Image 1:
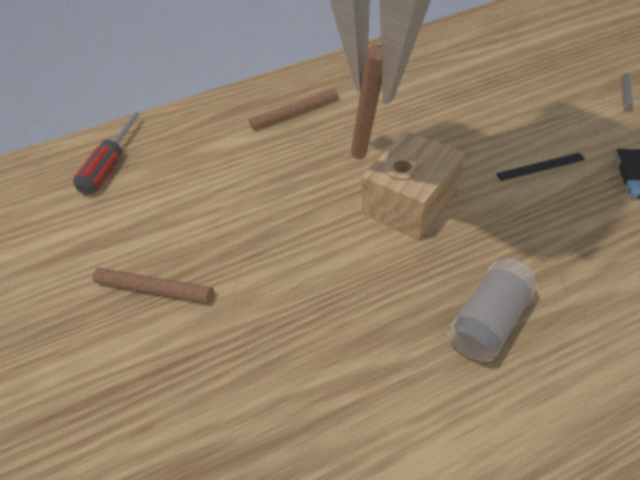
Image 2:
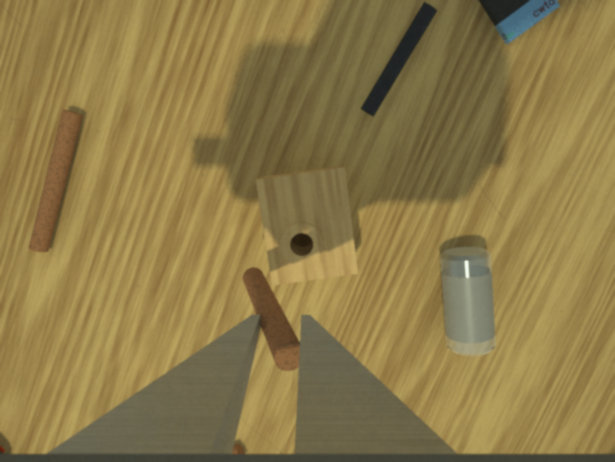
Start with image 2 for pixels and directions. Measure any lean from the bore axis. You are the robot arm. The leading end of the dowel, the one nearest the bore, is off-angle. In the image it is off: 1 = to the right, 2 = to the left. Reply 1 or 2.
2
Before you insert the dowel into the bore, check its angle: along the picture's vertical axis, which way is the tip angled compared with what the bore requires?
Up
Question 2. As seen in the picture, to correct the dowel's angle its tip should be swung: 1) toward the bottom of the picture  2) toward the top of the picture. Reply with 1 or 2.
1
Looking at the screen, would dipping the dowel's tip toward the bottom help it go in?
Yes
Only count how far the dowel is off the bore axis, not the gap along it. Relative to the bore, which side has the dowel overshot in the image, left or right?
Left
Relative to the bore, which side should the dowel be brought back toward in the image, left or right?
Right
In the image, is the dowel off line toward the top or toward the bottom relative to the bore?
Toward the bottom
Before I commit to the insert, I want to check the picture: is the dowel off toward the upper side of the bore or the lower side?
It's off toward the lower side in the picture.
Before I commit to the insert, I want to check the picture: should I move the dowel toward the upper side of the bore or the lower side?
Move it toward the upper side in the picture.
